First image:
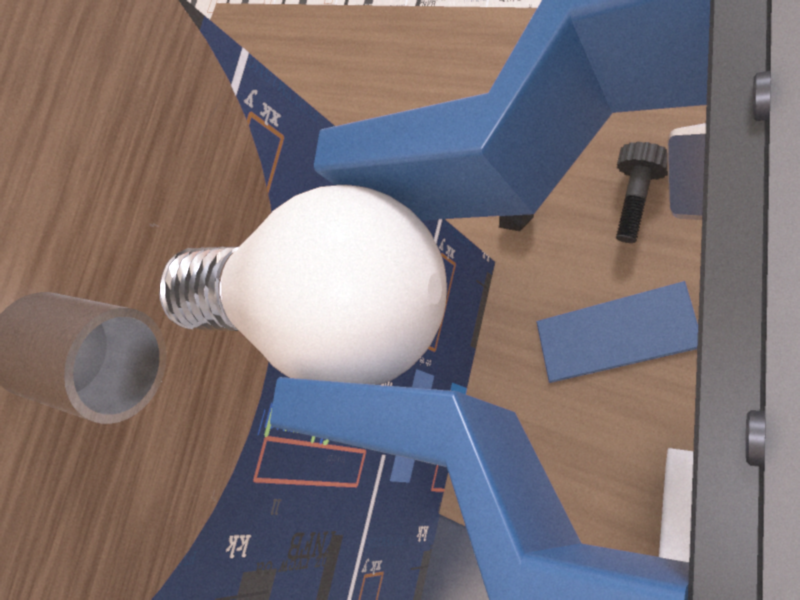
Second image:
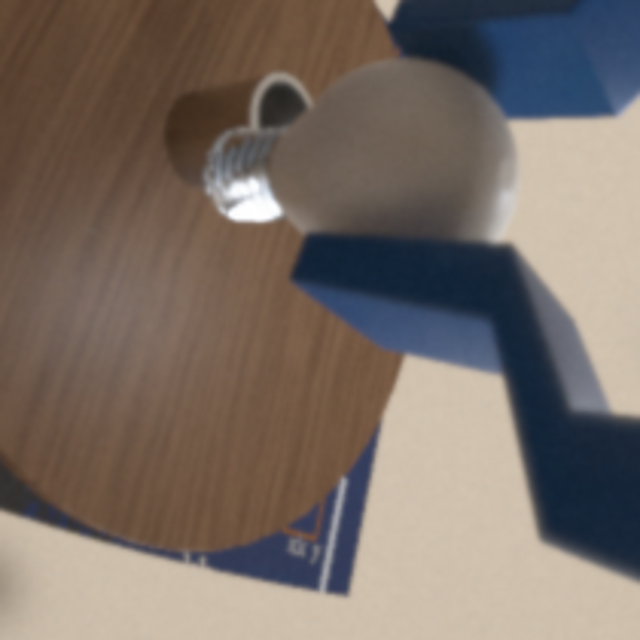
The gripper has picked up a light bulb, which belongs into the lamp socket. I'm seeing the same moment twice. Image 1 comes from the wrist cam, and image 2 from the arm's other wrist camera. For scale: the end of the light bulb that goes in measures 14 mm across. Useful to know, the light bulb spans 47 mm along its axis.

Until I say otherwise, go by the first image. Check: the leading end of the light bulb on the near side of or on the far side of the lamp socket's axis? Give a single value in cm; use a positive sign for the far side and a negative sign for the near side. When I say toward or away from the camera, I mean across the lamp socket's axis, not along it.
0.92
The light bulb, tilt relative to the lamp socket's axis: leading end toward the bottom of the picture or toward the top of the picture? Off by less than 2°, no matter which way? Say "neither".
down
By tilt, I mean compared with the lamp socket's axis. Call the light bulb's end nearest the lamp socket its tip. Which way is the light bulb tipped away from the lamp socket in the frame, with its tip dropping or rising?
dropping
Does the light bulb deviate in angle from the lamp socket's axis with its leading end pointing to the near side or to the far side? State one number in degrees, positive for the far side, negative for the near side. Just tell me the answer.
0
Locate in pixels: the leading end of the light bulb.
x=189, y=289
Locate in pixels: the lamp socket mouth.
x=119, y=365
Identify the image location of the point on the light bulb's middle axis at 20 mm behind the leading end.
x=281, y=288
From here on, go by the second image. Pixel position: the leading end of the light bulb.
x=235, y=173
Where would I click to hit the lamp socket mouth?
x=286, y=125
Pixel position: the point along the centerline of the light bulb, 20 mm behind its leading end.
x=334, y=173
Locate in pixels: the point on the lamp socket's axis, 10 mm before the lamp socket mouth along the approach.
x=333, y=117
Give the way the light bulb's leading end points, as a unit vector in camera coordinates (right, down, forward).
[-0.87, -0.01, 0.49]
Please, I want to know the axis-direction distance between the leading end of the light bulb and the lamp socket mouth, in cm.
0.09
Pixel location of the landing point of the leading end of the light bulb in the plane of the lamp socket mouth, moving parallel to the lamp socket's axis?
x=230, y=173
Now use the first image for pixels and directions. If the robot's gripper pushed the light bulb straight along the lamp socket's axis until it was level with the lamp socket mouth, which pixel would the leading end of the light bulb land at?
x=185, y=288
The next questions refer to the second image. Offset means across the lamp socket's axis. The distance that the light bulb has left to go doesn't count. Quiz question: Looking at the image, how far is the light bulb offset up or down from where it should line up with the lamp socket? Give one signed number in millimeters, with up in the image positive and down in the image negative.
-6.5 mm
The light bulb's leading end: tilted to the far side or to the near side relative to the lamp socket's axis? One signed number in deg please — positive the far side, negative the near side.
4
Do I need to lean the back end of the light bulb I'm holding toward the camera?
No.
